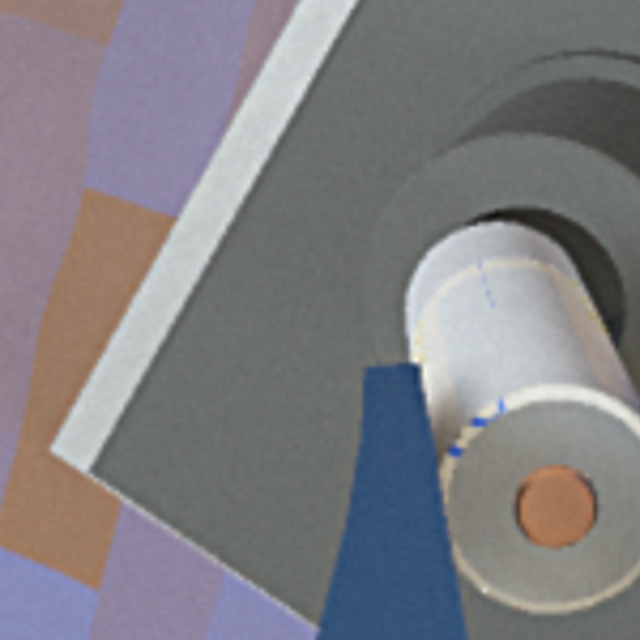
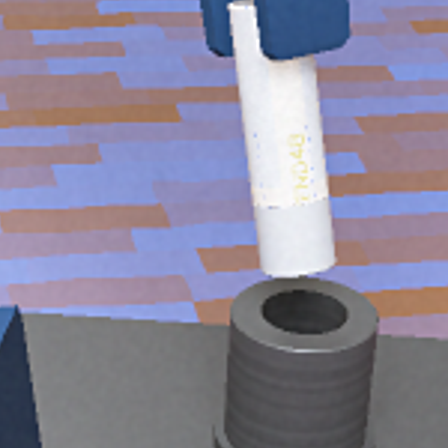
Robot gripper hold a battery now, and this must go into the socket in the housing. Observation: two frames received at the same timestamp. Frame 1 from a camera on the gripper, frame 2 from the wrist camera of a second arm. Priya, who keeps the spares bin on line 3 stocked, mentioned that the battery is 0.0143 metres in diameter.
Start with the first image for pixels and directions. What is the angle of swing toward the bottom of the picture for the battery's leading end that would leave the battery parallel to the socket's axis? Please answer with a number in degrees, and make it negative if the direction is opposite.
-2

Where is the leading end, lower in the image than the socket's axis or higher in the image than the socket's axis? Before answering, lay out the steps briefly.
Leading end at [495, 310], socket at [525, 306]
Gap along the axis ≈ 10.5 mm
Pushed straight in, it lands at [522, 277]
Its miss has a component of 28.3 px toward the top of the picture
Scale that way ≈ 11.55 px/mm
Offset = 28.3 / 11.55 = 2.5 mm
Answer: higher

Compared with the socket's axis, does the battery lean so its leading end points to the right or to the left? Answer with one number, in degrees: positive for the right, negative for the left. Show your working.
Leading end at [495, 310]
50 mm back along its center line: [554, 503]
If it were straight, that would be at [314, 523]
The difference has a component of 232.6 px to the right
At about 16.2 px/mm, that's 232.6 / 16.2 = 14.4 mm
Its tail end leans asin(14.4 / 50) = 17° that way, so its leading end points to the left
Answer: -17

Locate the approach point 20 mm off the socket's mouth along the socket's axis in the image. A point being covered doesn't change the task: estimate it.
[471, 373]

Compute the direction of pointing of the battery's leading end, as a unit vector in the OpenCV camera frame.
[-0.03, -0.33, 0.94]

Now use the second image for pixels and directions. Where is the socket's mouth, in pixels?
[304, 311]

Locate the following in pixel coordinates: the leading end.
[298, 267]

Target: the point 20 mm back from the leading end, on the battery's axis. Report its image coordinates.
[286, 163]

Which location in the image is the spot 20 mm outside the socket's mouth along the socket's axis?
[312, 219]

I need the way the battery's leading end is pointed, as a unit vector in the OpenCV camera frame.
[0.12, 0.93, 0.35]

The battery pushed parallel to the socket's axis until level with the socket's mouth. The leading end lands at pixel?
[294, 315]

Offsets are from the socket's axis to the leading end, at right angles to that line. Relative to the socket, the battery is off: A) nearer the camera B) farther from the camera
A
